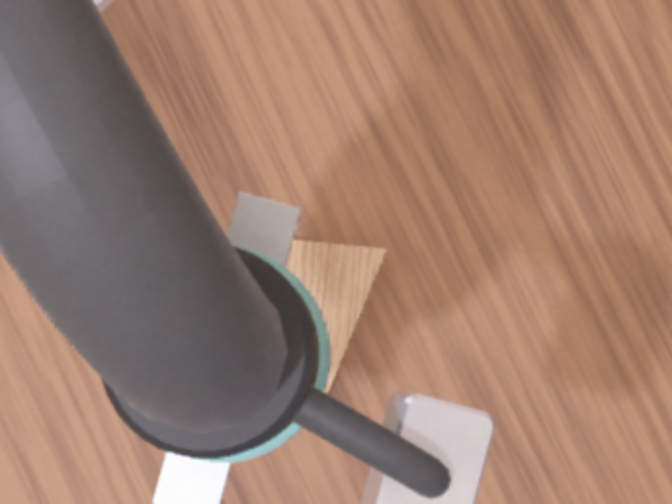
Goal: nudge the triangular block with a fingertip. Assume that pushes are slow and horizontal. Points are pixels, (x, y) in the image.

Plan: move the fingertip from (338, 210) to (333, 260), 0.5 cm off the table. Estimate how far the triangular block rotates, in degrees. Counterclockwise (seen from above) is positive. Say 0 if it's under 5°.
0
